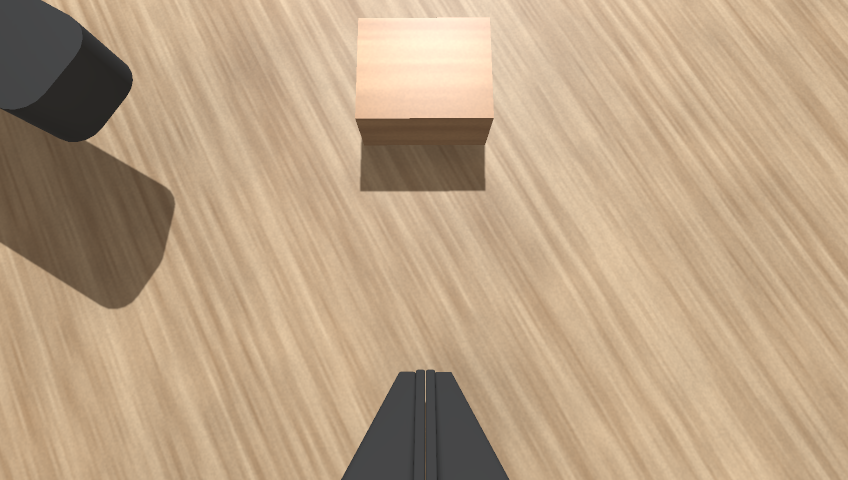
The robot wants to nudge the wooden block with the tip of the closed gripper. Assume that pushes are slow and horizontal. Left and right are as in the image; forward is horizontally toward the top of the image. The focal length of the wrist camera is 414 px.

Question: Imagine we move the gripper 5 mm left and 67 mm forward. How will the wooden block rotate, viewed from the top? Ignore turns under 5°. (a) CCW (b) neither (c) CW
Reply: c

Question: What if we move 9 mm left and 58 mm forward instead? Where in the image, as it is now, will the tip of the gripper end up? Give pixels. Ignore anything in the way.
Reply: (392, 158)

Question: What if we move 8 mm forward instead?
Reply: (425, 353)

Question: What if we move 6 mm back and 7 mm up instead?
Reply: (425, 418)
